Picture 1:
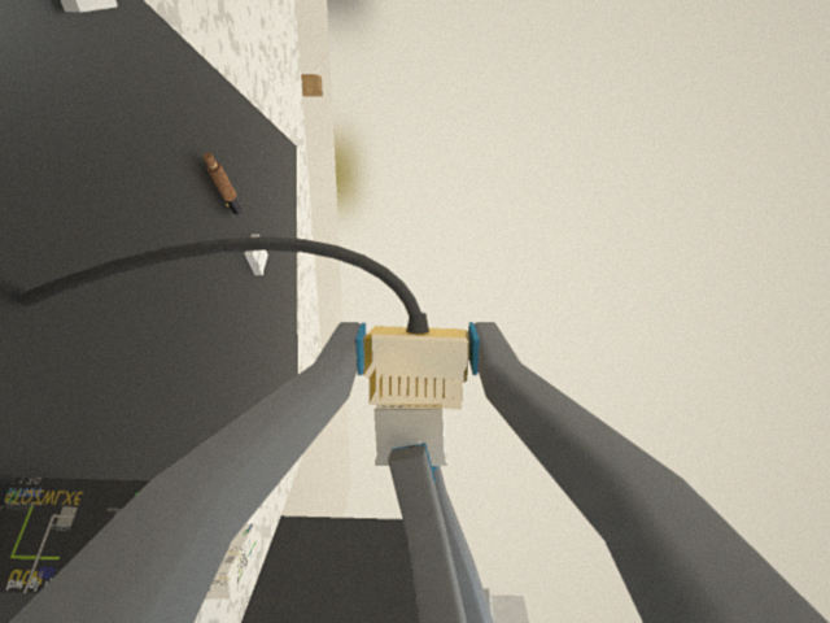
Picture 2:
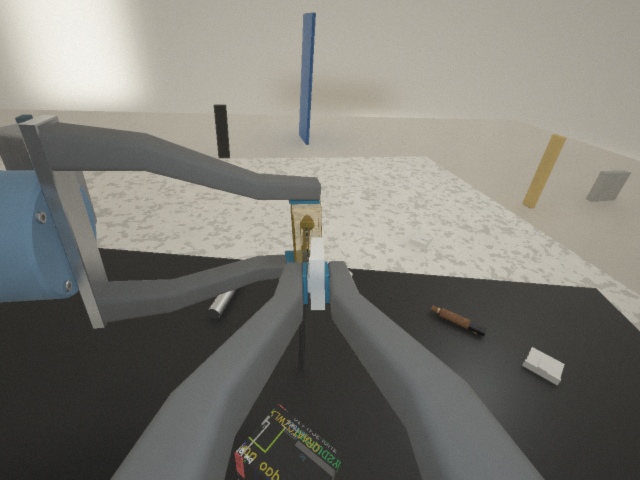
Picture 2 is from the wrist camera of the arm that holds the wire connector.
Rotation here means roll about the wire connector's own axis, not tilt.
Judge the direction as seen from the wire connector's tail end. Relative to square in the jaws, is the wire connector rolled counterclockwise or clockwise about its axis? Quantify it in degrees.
0°
